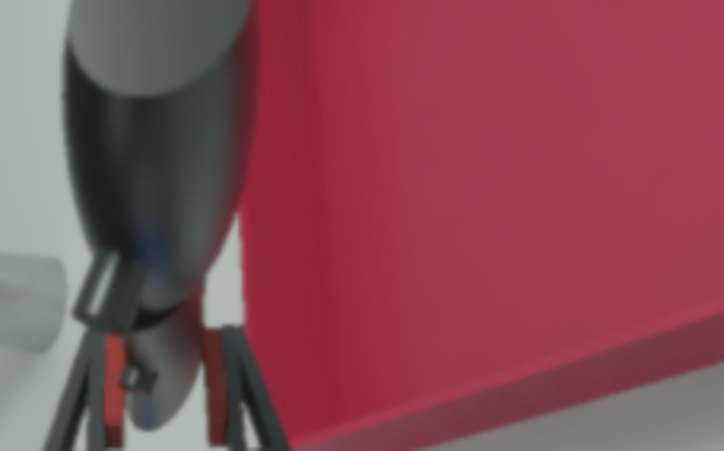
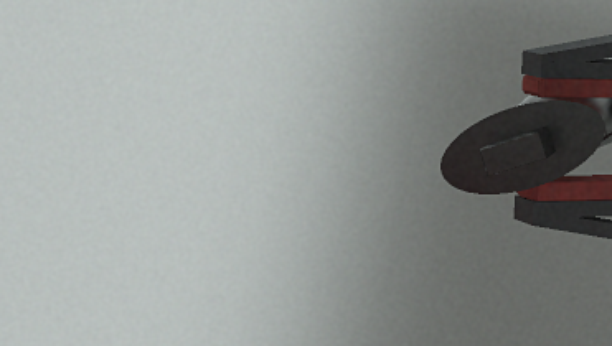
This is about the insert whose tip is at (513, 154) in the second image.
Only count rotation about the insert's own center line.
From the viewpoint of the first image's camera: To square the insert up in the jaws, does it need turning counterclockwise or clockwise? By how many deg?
21 degrees counterclockwise
